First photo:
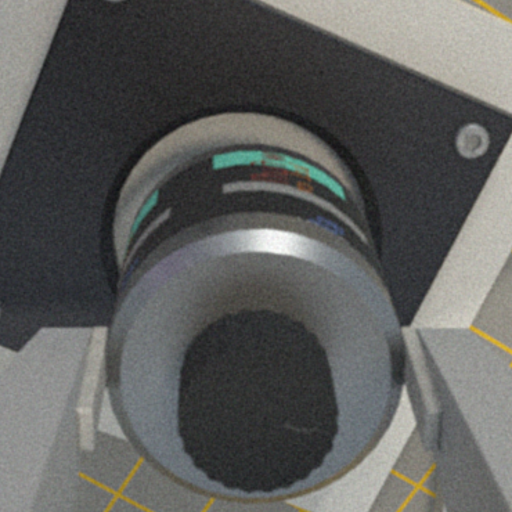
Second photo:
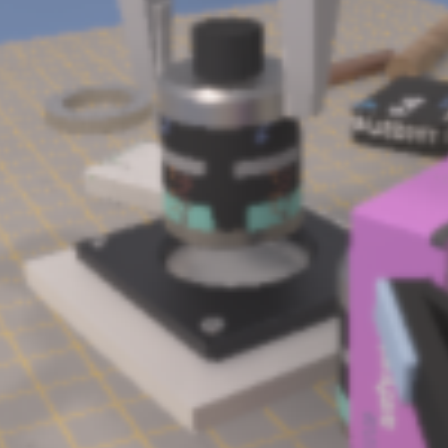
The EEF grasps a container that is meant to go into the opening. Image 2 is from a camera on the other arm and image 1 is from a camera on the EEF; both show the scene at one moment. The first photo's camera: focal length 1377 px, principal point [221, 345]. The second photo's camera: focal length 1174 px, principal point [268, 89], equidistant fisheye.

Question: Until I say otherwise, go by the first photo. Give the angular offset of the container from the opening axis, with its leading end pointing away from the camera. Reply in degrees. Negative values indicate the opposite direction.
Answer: 0

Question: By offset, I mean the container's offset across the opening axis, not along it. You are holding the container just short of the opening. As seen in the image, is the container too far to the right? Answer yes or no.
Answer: Yes

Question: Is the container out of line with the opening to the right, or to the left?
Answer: right

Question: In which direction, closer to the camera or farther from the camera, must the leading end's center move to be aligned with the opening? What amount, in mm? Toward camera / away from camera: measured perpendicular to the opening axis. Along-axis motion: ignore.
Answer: 0.5 mm closer
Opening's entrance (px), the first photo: [240, 243]
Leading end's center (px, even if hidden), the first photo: [249, 259]
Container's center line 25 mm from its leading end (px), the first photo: [252, 321]
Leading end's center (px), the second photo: [233, 224]
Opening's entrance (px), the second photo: [237, 247]
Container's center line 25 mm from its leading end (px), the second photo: [230, 138]
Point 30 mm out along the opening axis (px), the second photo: [233, 145]
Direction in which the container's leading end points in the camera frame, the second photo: [0.02, 0.95, 0.32]
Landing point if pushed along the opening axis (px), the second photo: [234, 246]
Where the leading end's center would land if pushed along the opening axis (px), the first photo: [248, 245]

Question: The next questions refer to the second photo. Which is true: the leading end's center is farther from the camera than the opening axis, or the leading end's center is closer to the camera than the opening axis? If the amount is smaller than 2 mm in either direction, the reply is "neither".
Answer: neither

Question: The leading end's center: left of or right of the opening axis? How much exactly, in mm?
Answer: 0.7 mm left

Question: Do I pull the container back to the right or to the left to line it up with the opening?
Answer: right
